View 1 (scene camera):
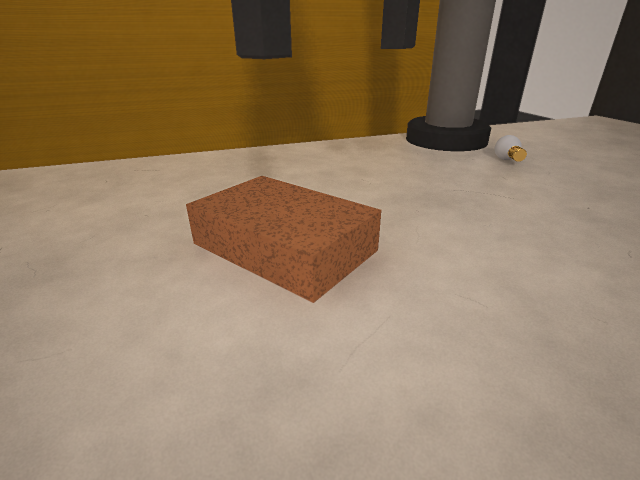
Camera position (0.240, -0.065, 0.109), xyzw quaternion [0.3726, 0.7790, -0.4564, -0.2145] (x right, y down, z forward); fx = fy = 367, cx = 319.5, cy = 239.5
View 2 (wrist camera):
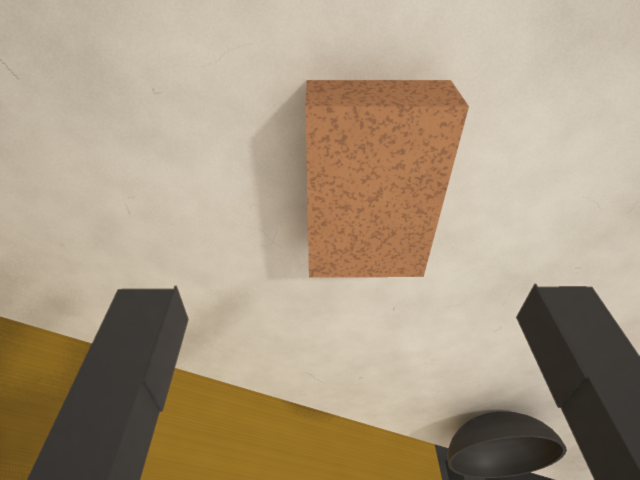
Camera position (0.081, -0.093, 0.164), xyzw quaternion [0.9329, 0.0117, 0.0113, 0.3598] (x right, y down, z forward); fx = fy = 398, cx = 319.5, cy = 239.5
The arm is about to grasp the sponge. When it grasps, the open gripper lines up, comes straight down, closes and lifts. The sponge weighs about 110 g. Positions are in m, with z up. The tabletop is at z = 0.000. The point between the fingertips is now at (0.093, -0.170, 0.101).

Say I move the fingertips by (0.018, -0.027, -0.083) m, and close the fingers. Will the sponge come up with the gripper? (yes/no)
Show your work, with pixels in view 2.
Open fingertips: (280, 195) and (468, 195)
Their height above the table: 0.018 m
Way in: clear.
The fingers overlap it by 0.008 m from their tips.
Width at the pads: 0.058 m
Once gripped, the pads press on it head-on.
Weight: about 110 g
Center of mass: (371, 190), 0.001 m horizontally from the middle of where it's gripped
The pads can hold that.
Answer: yes
